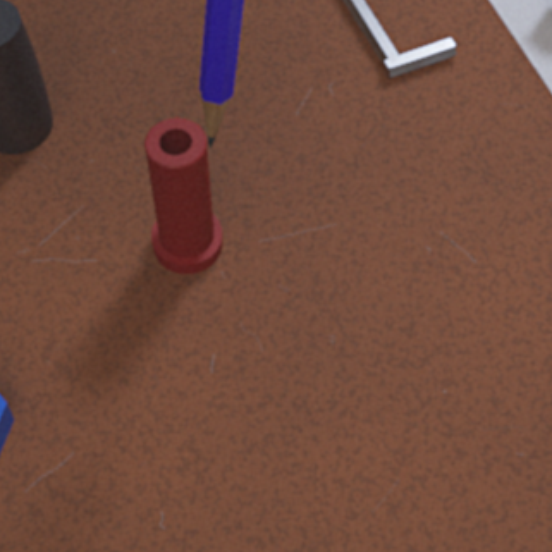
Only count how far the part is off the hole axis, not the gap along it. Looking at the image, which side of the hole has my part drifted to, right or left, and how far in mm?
Right, 8 mm
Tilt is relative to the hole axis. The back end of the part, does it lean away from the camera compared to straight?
Yes
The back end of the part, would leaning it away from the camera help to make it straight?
No
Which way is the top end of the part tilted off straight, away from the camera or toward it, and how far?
Away from the camera, 6 degrees
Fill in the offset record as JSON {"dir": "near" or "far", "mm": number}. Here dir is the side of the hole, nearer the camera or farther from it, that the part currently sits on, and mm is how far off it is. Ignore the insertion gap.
{"dir": "near", "mm": 11}
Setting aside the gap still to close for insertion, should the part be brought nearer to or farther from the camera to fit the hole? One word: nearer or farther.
farther
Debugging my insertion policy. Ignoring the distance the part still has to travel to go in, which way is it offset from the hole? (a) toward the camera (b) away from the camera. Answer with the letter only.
a
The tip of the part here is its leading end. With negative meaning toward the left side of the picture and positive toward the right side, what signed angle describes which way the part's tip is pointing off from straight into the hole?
-7°
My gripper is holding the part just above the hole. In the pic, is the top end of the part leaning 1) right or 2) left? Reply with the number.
1
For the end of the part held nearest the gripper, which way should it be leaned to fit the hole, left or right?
left
